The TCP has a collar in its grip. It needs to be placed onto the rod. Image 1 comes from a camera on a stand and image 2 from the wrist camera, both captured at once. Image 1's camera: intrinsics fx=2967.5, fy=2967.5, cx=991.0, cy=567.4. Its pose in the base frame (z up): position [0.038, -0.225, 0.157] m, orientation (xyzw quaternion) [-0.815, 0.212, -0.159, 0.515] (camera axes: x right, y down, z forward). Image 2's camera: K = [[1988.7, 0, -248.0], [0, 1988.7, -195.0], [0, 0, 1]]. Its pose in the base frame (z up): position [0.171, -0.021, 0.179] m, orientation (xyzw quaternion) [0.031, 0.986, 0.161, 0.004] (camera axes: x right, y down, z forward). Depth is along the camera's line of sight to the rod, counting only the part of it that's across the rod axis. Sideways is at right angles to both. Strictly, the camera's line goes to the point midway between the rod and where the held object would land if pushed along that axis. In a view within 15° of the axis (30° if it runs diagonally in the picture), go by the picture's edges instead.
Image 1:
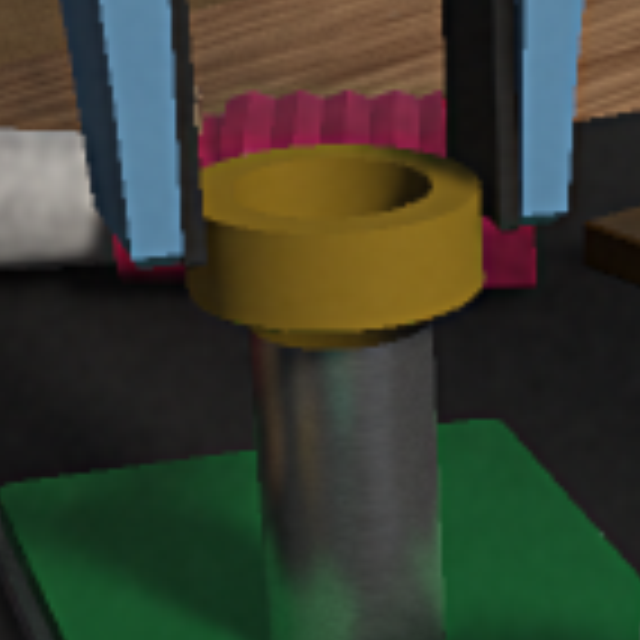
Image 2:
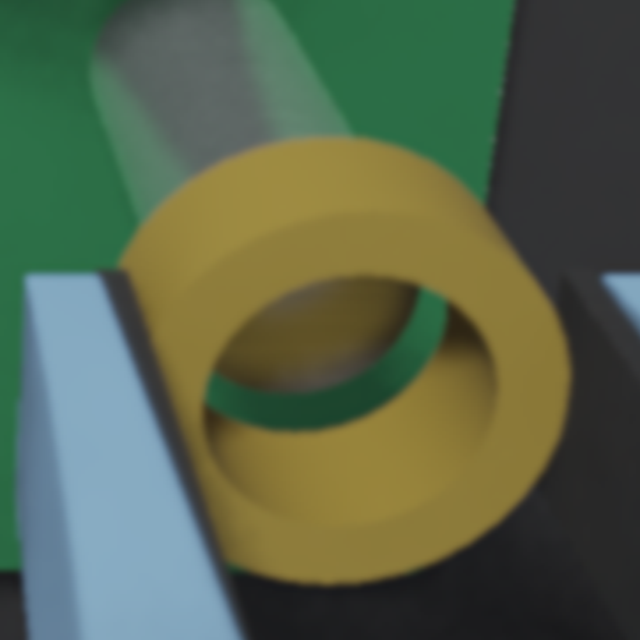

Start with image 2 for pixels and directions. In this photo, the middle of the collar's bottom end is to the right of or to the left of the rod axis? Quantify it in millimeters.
0 mm
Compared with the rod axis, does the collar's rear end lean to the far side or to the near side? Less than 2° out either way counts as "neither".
neither
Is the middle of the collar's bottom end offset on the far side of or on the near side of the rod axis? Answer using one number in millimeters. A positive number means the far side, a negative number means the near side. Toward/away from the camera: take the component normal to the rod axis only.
0
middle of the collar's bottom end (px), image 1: [337, 284]
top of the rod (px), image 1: [340, 317]
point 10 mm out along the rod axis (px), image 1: [335, 228]
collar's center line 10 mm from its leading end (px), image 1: [331, 194]
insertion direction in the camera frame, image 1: [-0.04, 0.91, 0.42]
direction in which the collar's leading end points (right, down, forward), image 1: [-0.03, 0.91, 0.42]
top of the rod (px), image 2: [296, 286]
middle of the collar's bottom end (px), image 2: [308, 317]
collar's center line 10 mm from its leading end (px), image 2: [346, 397]
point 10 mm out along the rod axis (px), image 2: [332, 362]
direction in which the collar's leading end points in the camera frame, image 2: [-0.01, -0.32, 0.95]
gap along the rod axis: 4 mm
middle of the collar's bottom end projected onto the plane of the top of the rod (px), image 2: [295, 290]
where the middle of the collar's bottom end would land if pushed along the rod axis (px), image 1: [339, 316]
